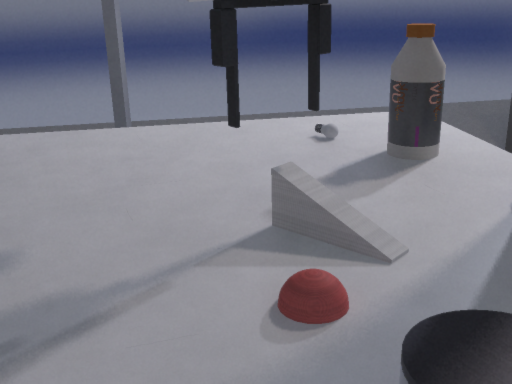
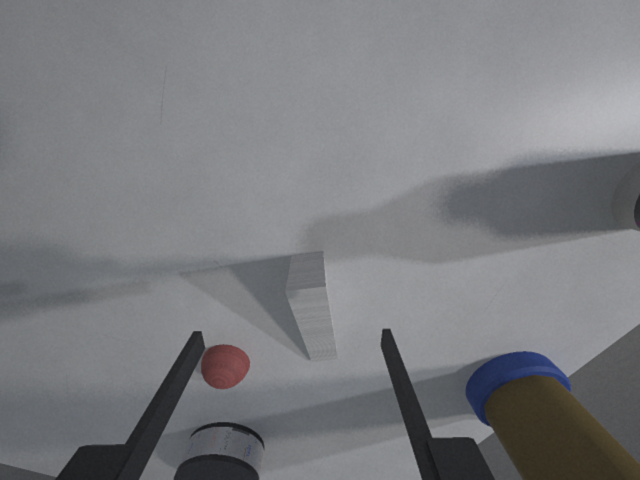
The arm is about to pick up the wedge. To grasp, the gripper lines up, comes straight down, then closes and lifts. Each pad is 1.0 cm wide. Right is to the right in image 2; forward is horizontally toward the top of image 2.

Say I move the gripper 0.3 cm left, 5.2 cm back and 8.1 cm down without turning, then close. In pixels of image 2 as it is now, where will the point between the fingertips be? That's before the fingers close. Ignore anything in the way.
[299, 313]

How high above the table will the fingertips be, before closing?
0.8 cm

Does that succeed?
Yes
